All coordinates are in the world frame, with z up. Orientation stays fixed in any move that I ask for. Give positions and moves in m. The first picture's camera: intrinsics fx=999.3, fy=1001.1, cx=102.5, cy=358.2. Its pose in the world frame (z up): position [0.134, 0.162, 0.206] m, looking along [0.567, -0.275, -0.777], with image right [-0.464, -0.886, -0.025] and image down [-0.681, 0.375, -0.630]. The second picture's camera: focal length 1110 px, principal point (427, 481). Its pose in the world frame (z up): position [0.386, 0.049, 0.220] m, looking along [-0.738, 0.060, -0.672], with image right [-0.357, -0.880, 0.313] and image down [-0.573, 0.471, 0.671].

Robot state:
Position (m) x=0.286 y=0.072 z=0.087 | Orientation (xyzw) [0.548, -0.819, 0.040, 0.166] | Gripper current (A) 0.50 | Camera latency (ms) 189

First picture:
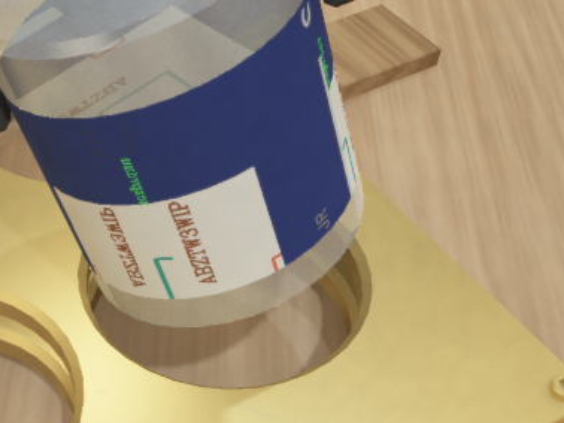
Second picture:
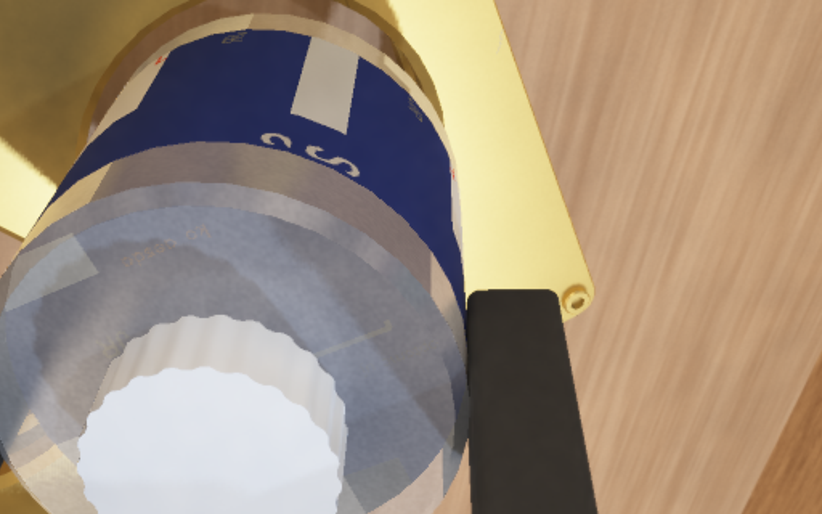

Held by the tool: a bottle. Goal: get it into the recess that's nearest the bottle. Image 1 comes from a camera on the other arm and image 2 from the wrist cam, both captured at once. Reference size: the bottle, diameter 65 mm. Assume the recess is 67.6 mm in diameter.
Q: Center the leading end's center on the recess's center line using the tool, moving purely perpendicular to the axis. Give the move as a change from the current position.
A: x=-0.002 y=0.001 z=0.000
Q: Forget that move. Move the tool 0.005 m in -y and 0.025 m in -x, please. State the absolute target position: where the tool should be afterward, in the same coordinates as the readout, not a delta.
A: x=0.261 y=0.067 z=0.087
